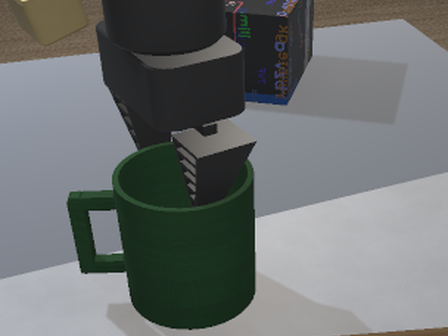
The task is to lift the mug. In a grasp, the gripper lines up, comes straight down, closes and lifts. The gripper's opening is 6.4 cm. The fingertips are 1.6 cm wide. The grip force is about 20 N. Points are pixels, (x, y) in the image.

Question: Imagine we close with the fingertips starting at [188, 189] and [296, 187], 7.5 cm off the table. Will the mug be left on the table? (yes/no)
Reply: no
